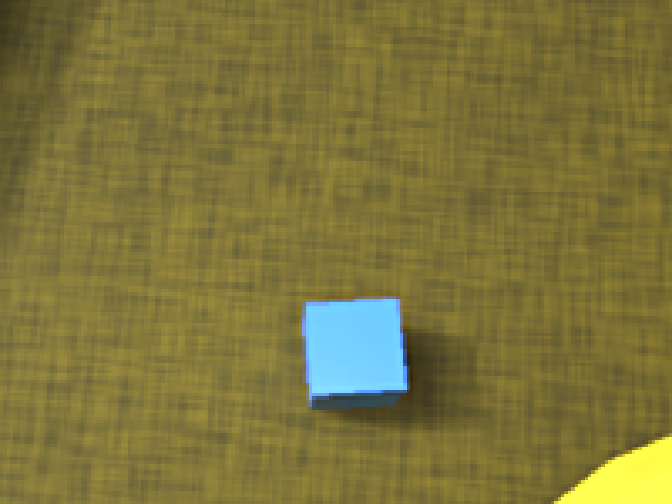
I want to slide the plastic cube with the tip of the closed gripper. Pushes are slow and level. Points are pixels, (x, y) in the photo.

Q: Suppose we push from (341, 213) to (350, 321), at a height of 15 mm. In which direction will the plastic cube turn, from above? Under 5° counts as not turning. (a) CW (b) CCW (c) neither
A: c
